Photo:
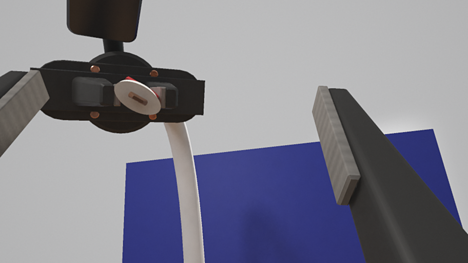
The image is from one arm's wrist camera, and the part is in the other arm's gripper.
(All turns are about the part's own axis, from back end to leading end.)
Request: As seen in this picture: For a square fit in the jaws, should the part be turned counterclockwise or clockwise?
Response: Counterclockwise
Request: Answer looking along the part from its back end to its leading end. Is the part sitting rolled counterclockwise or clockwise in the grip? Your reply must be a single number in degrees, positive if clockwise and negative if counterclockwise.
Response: -27
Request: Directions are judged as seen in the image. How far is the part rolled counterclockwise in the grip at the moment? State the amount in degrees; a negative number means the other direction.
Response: -27
